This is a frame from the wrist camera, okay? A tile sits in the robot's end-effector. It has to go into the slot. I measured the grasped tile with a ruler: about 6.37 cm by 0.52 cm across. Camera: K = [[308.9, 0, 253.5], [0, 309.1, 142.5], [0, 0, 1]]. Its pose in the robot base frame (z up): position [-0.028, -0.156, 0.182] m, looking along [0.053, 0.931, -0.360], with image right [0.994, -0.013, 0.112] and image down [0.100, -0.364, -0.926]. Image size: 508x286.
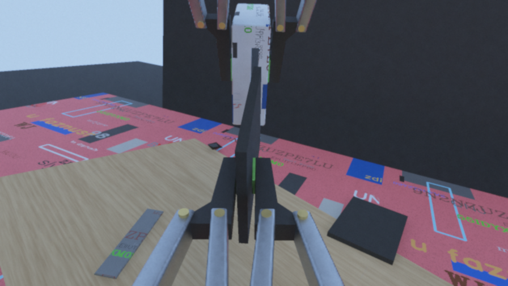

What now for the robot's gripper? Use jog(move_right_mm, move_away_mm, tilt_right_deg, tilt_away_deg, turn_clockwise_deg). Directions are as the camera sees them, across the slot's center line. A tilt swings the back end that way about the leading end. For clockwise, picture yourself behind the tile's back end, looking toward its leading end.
jog(-2.9, -2.5, 4, 0, 2)
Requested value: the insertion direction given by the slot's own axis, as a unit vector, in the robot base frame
[0.00, 0.96, 0.26]
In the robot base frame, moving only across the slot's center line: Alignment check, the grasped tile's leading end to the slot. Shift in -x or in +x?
-x
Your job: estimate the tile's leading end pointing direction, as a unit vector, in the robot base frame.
[0.07, 0.96, 0.27]
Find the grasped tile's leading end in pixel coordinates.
[257, 108]
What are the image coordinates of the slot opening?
[253, 87]
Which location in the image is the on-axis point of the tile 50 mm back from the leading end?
[250, 149]
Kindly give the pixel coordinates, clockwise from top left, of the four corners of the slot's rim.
[251, 48], [259, 48], [255, 121], [249, 121]
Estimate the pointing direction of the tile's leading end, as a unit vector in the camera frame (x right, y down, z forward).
[0.09, -0.59, 0.80]
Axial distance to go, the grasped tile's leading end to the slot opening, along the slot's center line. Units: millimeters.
27.4 mm
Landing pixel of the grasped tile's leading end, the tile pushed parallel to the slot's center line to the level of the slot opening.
[257, 90]
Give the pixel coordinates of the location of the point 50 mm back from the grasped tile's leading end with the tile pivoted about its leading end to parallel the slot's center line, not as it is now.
[256, 150]
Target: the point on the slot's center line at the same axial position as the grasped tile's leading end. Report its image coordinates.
[253, 104]
